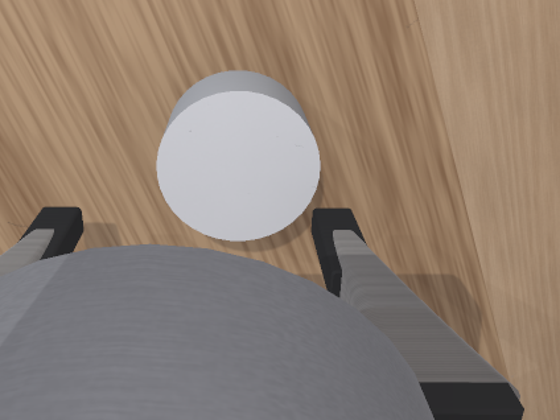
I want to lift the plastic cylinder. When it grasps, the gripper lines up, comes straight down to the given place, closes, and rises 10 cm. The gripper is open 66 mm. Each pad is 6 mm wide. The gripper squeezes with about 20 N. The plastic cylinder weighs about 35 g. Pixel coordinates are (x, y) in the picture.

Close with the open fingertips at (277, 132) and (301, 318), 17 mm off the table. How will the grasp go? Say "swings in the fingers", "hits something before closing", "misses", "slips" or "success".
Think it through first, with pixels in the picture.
Way in: a finger hits the plastic cylinder at (292, 135).
Answer: hits something before closing
